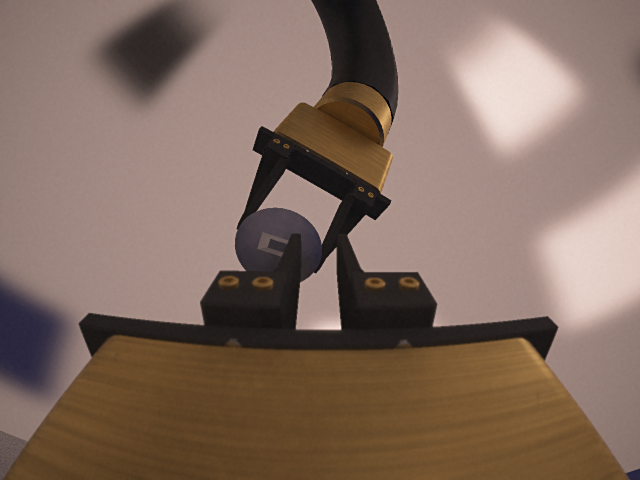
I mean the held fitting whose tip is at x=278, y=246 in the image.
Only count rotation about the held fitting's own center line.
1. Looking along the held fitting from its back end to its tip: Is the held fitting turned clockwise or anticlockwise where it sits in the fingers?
Clockwise

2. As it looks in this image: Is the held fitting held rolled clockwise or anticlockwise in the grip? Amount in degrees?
11° anticlockwise
